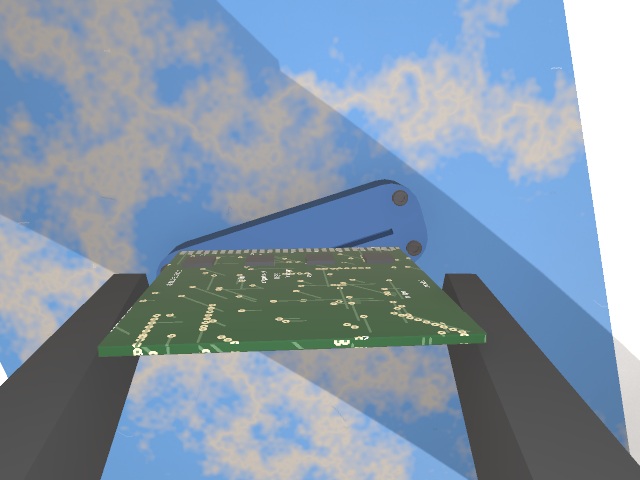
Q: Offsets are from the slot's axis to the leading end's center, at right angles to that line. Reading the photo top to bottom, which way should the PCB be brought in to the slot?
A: Toward the bottom
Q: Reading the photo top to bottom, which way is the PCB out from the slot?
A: Toward the top
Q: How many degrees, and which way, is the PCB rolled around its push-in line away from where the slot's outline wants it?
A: 17.7° clockwise.
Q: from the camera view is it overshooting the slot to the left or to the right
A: to the left
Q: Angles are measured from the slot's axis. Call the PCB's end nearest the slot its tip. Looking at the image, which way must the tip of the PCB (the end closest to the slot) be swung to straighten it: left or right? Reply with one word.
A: right
